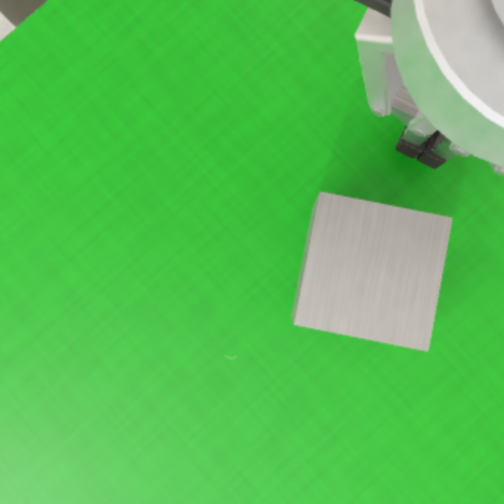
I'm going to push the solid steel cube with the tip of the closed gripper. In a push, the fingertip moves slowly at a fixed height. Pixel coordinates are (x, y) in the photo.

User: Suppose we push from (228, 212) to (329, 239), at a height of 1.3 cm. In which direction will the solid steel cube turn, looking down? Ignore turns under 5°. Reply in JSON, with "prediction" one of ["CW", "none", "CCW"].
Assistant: {"prediction": "CW"}
